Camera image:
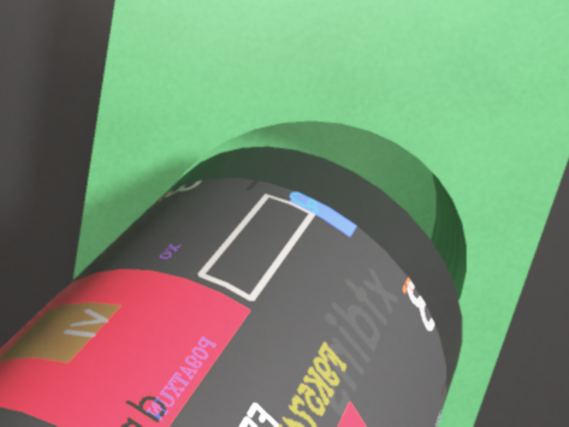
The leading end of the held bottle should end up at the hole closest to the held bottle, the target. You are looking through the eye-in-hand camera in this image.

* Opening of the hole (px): (305,267)
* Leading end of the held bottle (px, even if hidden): (301,282)
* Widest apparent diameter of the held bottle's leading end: 299 px
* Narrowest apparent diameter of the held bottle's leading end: 213 px
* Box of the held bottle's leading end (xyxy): [177, 154, 448, 402]
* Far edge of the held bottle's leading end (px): (323,398)
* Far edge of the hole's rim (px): (329,395)
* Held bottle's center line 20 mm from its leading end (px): (235,382)
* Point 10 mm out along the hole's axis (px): (313,308)
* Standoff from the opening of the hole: 0.010 m
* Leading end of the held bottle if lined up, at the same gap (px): (313,309)
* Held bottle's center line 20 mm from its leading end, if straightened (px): (320,386)
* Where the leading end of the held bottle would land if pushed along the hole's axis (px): (293,241)

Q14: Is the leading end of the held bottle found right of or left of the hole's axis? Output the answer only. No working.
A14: Left

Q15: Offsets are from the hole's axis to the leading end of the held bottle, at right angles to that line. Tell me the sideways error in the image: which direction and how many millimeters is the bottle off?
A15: Left, 1 mm

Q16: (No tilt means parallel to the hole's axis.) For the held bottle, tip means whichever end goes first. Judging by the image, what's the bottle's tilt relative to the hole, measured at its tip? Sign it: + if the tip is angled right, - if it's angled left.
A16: 27.6°

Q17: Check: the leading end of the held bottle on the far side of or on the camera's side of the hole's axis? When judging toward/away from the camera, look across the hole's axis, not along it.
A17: Camera's side

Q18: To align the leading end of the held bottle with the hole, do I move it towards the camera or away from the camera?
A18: Away
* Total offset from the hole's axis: 0.005 m
